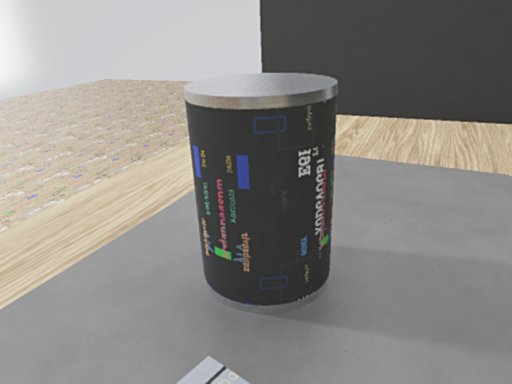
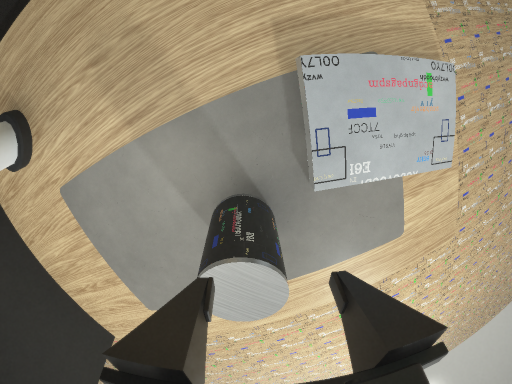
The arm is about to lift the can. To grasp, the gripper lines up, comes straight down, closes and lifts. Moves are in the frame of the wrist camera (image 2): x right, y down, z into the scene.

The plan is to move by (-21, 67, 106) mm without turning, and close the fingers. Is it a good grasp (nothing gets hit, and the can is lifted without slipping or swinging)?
No.

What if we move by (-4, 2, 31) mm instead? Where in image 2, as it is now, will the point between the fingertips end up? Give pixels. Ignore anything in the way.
(262, 265)

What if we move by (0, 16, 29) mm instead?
(269, 288)
